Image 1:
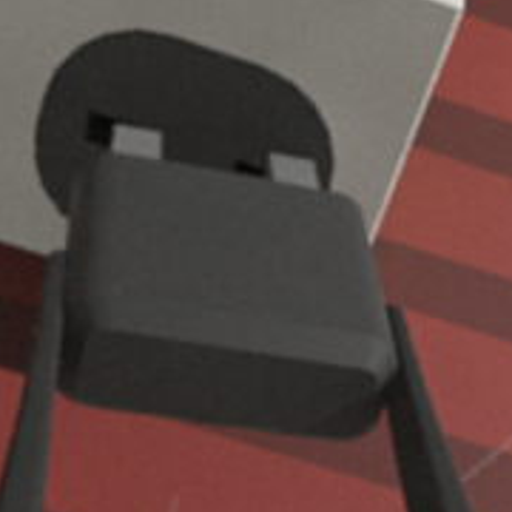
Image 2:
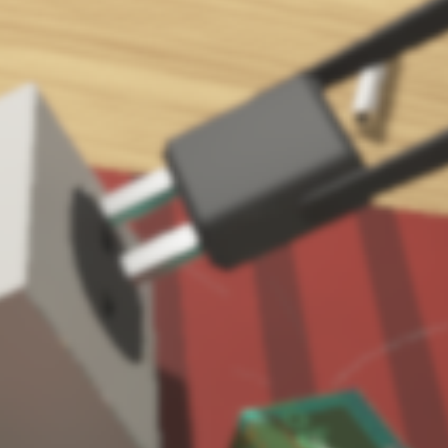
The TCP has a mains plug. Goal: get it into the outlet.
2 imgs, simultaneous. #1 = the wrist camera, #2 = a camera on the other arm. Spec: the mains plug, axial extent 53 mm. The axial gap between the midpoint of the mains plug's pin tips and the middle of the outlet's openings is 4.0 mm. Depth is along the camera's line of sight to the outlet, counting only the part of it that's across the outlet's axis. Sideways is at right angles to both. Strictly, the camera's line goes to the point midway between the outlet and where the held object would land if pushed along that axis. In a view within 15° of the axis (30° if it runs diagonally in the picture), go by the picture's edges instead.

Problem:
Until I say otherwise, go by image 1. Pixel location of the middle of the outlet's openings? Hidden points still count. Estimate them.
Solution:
(182, 159)

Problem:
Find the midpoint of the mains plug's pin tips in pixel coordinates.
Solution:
(212, 153)

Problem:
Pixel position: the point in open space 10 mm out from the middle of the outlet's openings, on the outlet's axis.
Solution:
(171, 186)

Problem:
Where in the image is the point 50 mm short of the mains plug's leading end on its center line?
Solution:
(226, 369)

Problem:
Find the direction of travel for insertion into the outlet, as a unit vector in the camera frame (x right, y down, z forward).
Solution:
[0.07, -0.45, 0.89]

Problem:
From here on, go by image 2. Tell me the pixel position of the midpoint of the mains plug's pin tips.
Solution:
(116, 243)

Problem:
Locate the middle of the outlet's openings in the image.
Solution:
(108, 274)

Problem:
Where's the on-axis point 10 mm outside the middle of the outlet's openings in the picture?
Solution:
(150, 257)

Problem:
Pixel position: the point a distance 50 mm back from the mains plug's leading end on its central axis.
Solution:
(331, 139)

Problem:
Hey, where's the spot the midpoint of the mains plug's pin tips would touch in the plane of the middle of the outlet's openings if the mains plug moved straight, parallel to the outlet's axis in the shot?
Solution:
(99, 250)

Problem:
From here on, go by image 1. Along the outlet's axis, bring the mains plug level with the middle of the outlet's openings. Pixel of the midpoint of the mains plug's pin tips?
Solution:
(216, 143)

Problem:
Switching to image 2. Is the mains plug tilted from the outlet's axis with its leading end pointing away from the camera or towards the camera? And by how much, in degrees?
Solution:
Towards, 11 degrees

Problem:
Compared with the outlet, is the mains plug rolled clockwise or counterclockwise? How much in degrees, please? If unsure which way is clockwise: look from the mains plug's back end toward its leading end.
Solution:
Counterclockwise, 4 degrees

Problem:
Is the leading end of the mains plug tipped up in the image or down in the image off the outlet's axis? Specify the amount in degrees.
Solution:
Down, 3 degrees

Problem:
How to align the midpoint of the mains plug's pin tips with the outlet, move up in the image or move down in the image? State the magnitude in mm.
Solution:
Down, 5.5 mm

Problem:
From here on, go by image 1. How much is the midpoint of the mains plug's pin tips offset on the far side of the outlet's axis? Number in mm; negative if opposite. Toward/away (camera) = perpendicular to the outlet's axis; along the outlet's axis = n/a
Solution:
-4.2
